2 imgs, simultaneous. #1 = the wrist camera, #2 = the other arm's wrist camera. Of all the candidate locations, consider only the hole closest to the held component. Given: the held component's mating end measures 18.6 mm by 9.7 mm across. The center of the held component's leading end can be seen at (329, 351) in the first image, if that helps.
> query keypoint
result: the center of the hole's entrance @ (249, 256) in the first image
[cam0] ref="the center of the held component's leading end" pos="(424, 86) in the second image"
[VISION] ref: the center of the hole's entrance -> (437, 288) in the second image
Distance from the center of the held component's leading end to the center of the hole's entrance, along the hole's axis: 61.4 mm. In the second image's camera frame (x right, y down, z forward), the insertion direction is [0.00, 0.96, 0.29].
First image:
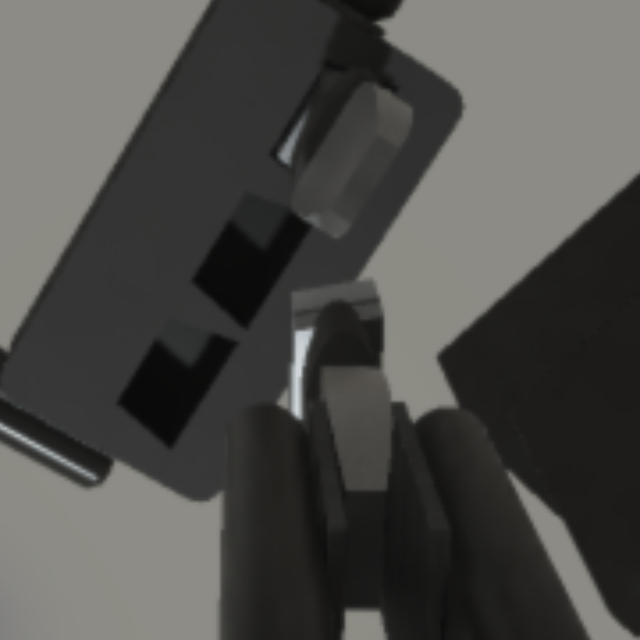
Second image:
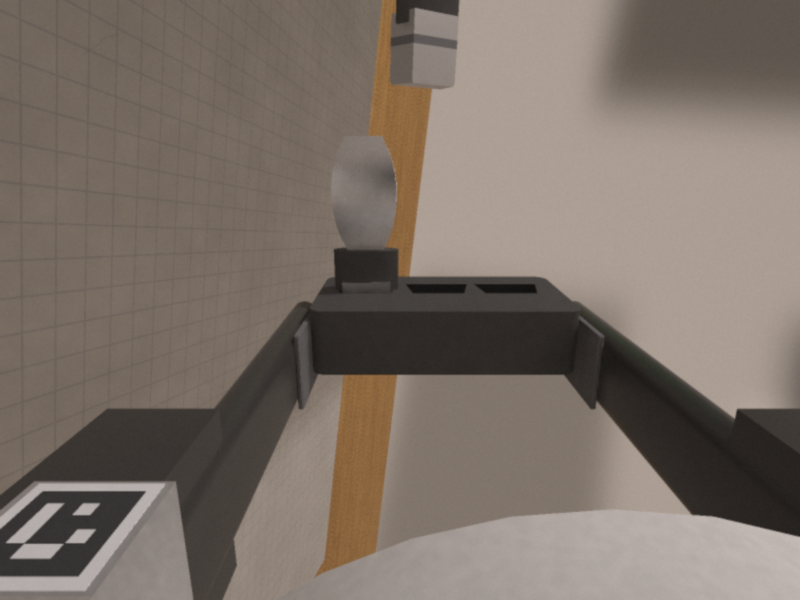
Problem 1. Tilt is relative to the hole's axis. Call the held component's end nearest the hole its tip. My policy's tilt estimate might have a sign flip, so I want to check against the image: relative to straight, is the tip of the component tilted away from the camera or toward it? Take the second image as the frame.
The tip is tilted away from the camera.
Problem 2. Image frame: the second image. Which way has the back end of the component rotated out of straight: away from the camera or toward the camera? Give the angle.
Toward the camera, 2°
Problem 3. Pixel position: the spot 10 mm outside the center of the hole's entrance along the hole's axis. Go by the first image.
(253, 270)
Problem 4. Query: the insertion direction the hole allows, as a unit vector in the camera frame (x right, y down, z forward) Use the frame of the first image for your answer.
[-0.03, -0.33, 0.94]
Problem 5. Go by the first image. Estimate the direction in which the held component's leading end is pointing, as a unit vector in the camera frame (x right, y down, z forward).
[0.01, -0.34, 0.94]
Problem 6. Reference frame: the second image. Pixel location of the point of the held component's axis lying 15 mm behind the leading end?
(427, 29)
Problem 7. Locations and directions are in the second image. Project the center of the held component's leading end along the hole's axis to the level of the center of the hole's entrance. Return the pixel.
(422, 284)
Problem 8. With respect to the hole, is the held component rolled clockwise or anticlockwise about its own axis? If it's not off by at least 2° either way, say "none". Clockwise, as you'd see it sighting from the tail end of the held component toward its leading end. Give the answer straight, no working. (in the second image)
Anticlockwise
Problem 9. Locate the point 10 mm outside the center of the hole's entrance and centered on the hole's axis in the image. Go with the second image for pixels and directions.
(437, 258)
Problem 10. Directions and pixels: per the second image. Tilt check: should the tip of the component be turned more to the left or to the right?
right
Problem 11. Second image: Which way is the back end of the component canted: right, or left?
It's canted right.
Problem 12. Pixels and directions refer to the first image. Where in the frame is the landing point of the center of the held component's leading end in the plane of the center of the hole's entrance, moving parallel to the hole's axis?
(292, 246)
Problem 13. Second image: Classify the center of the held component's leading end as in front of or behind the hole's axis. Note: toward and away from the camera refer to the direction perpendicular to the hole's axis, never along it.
Behind
